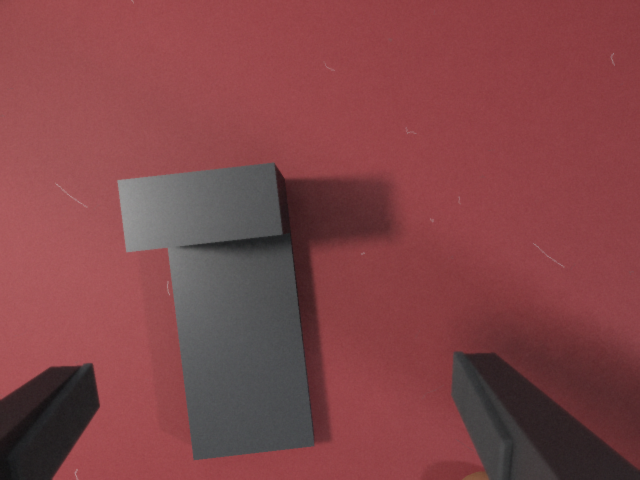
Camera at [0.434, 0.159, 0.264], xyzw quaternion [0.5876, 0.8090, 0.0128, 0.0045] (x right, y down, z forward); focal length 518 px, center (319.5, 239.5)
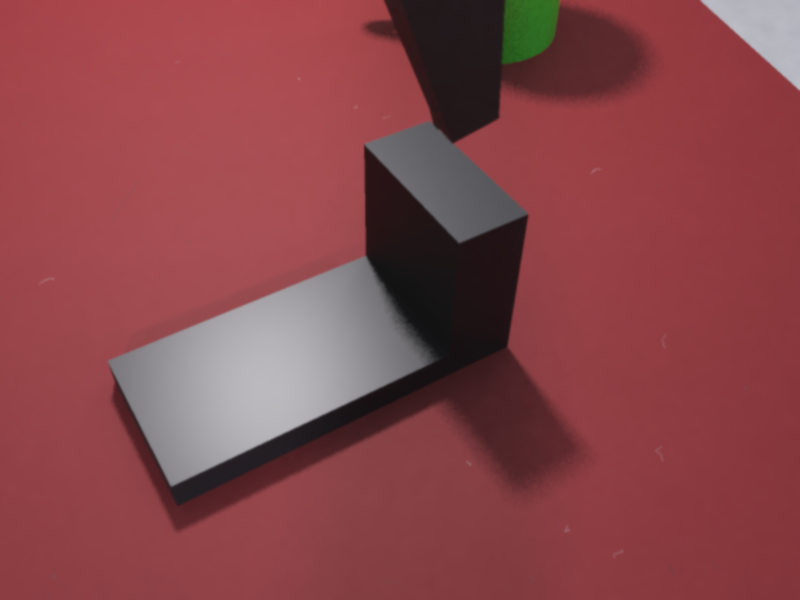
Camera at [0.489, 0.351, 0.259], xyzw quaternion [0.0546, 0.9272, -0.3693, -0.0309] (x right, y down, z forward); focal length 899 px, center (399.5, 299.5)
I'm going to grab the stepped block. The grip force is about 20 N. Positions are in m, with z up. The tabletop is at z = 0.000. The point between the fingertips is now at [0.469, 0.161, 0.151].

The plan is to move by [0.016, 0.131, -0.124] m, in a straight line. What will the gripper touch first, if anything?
Nothing

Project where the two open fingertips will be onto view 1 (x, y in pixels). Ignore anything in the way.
[470, 421] and [638, 416]
